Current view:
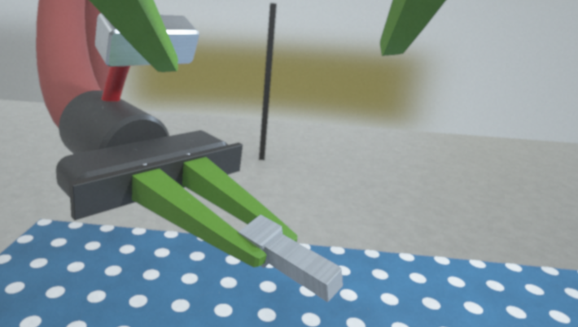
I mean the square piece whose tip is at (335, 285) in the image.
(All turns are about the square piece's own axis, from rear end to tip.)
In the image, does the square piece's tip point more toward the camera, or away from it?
Toward
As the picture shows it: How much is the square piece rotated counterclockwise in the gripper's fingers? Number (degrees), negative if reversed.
16.9
